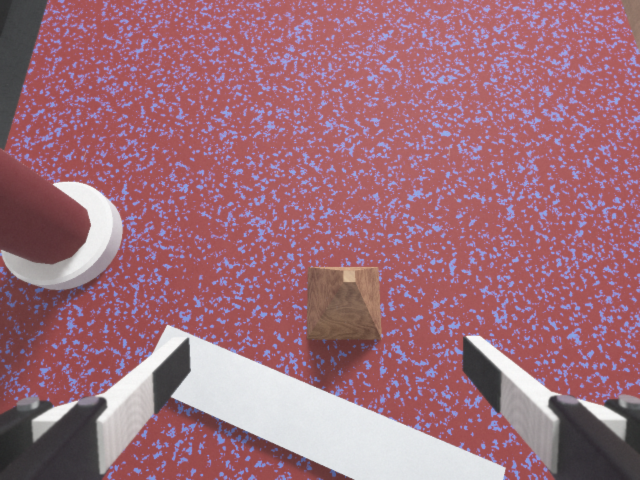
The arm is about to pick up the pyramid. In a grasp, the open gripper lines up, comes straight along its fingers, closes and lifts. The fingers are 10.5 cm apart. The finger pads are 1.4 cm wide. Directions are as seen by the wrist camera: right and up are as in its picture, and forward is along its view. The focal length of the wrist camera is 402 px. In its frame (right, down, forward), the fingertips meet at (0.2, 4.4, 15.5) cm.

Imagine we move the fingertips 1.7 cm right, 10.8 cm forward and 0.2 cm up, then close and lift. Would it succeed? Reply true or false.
true
